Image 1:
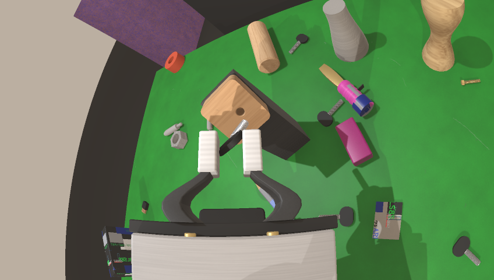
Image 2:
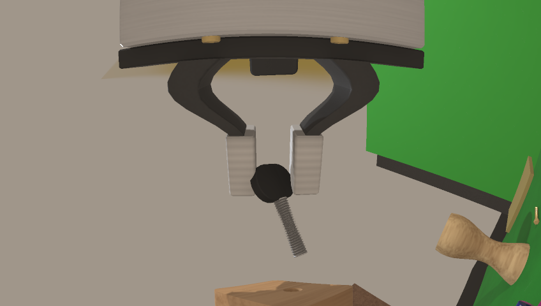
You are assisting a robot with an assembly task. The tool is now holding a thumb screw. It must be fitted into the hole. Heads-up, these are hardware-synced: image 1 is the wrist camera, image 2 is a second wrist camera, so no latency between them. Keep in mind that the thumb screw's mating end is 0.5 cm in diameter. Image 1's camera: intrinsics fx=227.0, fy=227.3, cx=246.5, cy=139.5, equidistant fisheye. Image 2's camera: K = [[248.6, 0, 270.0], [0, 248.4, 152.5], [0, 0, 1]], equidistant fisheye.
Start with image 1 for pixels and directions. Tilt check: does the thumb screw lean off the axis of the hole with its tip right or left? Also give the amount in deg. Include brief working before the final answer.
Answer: Tip at (244, 123)
30 mm back along its center line: (227, 147)
If it were straight, that would be at (246, 147)
The difference has a component of 19.3 px left
At about 2.02 px/mm, that's 19.3 / 2.02 = 9.6 mm
Its back end leans asin(9.6 / 30) = 19° that way, so its tip points right
So: right, 19°
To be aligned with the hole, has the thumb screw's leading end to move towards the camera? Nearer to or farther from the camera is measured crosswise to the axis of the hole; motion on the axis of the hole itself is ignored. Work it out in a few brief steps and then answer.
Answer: Image 1: tip at (244, 123), hole at (240, 112)
Image 2: tip at (300, 254), hole at (292, 289)
Let g be the gap along the axis, d the offset away from image 1's camera, and s the offset to the right in image 1
s ≈ 2.5 mm
In image 1 it looks 6.8 mm out along the axis: 0.35 g + 0.94 d - 0.02 s = 6.8
In image 2 it looks 11.4 mm out along the axis: 0.98 g - 0.2 d + 0.03 s = 11.4
Solving: g = 12.1 mm, d = 2.8 mm
So: yes
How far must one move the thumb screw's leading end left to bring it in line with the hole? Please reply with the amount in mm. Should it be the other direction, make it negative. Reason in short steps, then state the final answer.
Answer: Tip at (244, 123), hole at (240, 112)
Gap along the axis ≈ 12.2 mm
Pushed straight in, it lands at (244, 115)
Its miss has a component of 3.8 px right
Scale that way ≈ 1.52 px/mm
Offset = 3.8 / 1.52 = 2.5 mm
So: 2.5
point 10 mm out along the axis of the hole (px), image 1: (240, 117)
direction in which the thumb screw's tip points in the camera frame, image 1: [0.28, -0.47, 0.84]
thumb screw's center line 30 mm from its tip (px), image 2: (269, 170)
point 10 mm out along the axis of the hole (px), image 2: (292, 261)
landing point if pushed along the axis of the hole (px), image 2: (301, 290)
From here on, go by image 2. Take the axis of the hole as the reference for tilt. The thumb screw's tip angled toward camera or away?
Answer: away
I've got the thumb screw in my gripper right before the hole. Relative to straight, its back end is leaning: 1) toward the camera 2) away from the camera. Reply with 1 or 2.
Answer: 1
